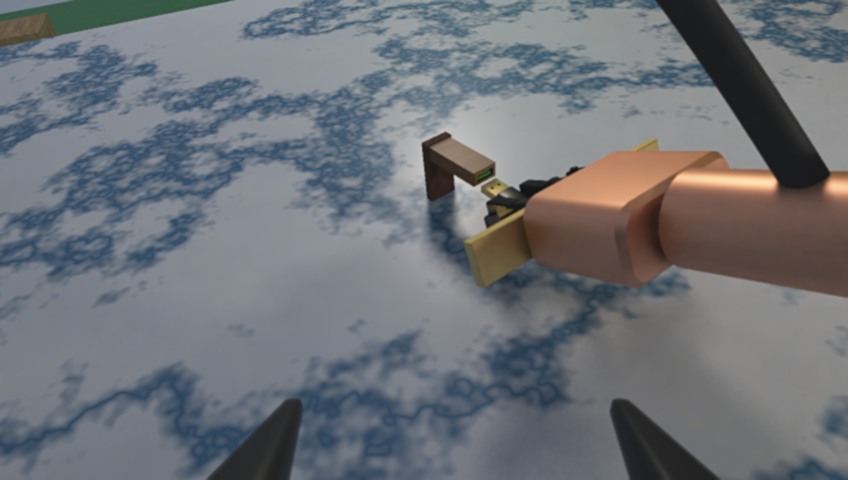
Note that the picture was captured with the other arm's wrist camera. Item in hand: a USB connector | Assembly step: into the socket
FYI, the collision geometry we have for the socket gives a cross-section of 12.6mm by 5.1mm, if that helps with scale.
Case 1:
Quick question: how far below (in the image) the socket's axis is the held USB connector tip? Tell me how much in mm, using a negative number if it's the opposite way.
4.0

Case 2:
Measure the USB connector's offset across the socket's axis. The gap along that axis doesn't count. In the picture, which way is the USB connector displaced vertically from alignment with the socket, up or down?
Down

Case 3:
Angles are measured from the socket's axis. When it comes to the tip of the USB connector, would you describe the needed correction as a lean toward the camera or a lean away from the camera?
Away

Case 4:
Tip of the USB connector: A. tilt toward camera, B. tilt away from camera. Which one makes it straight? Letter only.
B

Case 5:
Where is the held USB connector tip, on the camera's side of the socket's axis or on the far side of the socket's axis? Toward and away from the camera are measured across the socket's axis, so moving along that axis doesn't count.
far side

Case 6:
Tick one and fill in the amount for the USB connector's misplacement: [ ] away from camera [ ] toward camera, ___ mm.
Away from camera, 3.2 mm

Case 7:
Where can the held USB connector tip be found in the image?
(488, 184)

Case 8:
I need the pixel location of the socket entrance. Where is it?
(485, 174)

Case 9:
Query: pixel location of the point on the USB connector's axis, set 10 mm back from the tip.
(500, 193)

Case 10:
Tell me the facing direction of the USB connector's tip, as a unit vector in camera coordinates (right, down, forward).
[-0.65, -0.52, 0.55]

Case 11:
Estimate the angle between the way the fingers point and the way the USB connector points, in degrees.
29

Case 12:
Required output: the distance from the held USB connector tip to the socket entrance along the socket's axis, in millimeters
2.9

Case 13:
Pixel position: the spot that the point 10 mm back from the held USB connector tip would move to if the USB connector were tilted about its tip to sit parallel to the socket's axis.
(500, 192)

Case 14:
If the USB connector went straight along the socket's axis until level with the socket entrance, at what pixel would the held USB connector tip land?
(484, 182)
